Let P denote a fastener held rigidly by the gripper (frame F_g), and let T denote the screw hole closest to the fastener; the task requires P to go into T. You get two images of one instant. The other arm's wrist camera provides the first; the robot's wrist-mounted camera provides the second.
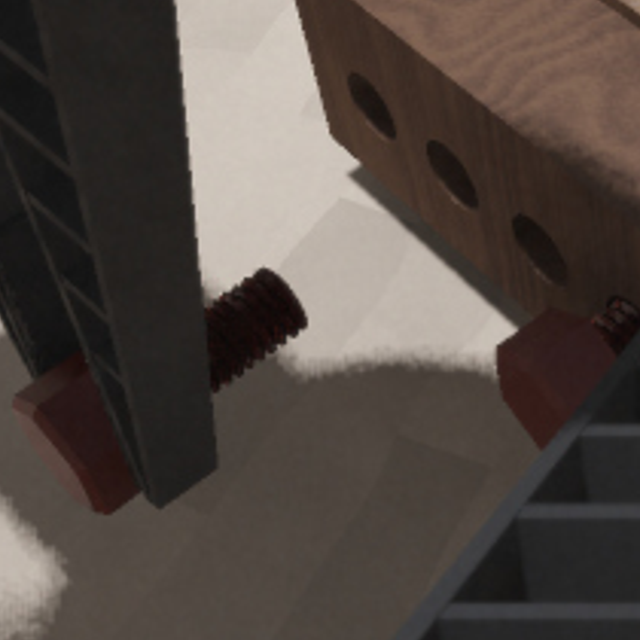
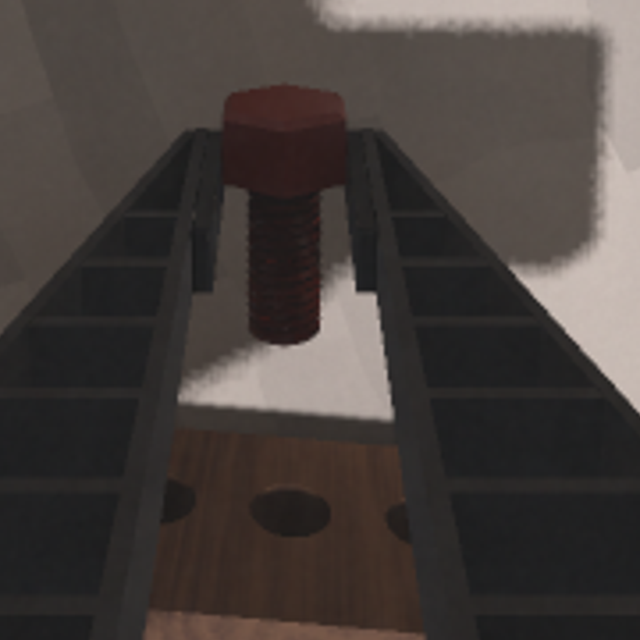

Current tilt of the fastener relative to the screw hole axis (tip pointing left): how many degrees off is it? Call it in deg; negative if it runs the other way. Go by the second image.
-4
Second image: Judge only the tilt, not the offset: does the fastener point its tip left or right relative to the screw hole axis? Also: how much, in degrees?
Right, 4°
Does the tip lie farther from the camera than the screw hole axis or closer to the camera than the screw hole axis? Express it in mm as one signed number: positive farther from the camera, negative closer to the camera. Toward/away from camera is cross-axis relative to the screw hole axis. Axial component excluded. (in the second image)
-0.8
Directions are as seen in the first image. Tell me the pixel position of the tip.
[284, 297]
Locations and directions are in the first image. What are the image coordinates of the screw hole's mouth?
[452, 176]
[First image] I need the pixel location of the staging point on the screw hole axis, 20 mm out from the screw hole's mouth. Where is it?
[326, 255]
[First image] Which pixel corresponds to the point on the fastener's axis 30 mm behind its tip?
[68, 450]
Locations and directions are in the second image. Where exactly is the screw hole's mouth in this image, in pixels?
[290, 510]
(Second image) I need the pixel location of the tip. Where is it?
[284, 328]
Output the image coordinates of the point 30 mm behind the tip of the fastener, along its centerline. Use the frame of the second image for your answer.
[284, 115]
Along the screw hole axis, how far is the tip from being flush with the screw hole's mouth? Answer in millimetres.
27.9 mm
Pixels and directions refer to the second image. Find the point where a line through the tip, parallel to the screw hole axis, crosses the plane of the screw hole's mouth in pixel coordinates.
[269, 511]
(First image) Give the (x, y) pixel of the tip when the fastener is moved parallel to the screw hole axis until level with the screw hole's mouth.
[464, 183]
